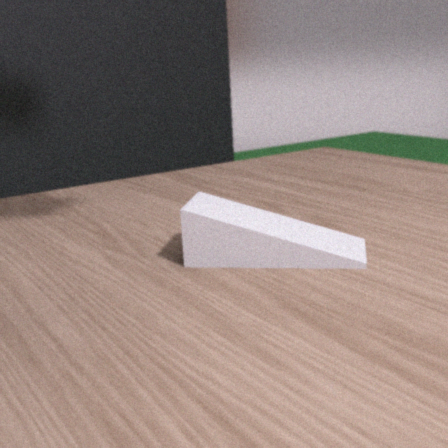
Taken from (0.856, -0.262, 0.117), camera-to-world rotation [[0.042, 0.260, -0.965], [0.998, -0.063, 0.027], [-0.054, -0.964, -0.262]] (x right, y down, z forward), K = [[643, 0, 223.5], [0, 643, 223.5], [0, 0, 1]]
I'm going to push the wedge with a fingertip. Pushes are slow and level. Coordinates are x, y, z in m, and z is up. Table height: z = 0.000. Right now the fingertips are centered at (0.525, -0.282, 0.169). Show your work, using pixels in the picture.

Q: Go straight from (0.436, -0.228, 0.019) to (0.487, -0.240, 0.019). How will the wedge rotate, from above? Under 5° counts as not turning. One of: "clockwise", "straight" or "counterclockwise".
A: Center of mass: (252, 236)
Path: (256, 198) to (244, 218)
Looking along the push, its line passes 0.006 m right of the center of mass.
Pushing on the right turns it counterclockwise.
Answer: counterclockwise
